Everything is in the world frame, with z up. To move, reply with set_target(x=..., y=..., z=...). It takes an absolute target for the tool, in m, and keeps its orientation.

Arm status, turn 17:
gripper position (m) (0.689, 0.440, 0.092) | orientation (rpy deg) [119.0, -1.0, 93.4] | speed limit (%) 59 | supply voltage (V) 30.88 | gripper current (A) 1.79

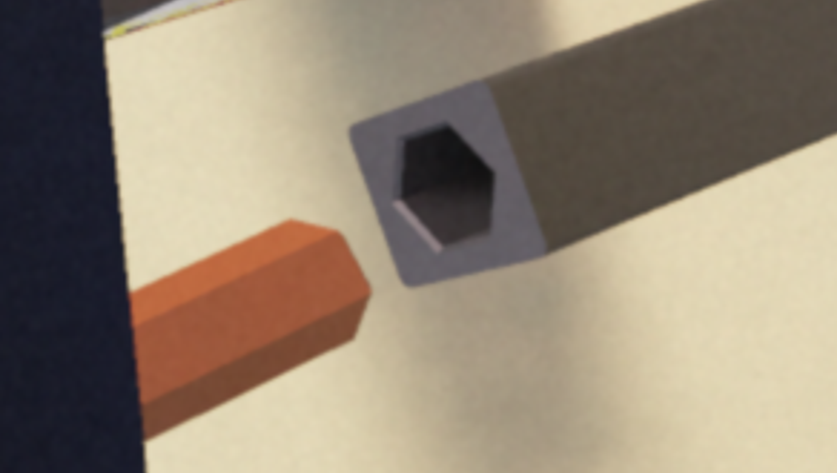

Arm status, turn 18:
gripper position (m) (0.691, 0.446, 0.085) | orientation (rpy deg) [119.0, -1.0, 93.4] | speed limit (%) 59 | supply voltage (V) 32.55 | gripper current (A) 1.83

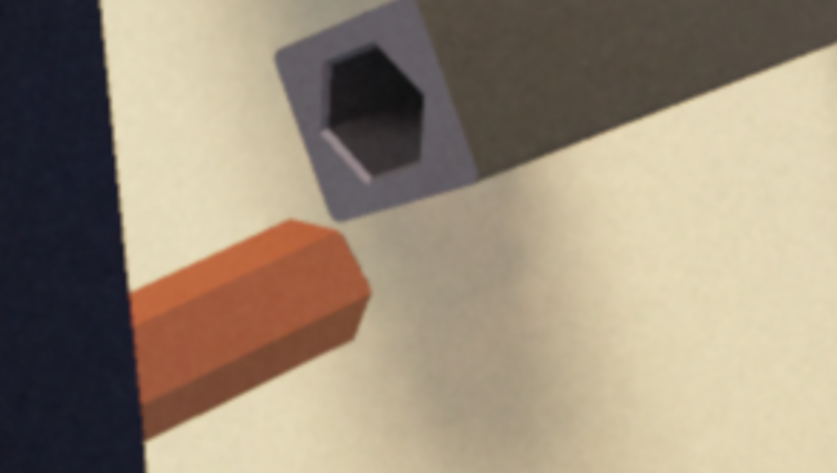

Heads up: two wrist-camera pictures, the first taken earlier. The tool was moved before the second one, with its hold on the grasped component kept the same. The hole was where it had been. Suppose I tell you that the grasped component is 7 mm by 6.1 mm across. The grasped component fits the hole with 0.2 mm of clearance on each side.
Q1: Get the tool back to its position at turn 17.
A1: set_target(x=0.689, y=0.440, z=0.092)
